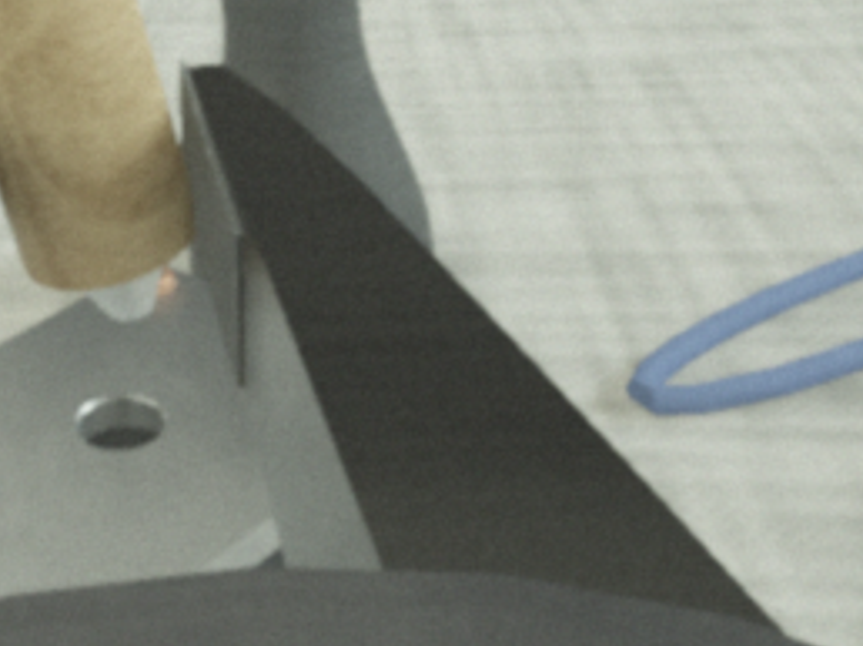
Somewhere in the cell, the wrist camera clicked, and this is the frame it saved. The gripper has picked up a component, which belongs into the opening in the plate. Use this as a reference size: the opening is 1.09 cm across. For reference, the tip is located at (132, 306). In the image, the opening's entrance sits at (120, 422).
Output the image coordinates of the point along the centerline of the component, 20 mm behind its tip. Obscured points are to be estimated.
(81, 146)
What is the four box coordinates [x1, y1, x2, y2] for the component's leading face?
[109, 293, 154, 320]
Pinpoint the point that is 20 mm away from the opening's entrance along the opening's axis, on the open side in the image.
(103, 273)
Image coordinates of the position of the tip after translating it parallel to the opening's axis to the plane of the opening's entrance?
(151, 485)
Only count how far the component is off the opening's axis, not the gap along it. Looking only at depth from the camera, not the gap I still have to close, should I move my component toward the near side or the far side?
Toward the far side.
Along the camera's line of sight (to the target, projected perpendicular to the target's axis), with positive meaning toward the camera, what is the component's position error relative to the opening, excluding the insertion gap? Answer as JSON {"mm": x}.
{"mm": 12.7}
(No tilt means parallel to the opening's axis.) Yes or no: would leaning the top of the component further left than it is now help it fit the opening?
no
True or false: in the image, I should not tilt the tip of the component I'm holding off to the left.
False
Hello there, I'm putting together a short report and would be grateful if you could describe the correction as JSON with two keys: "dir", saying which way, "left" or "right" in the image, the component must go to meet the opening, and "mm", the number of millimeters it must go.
{"dir": "left", "mm": 2.8}
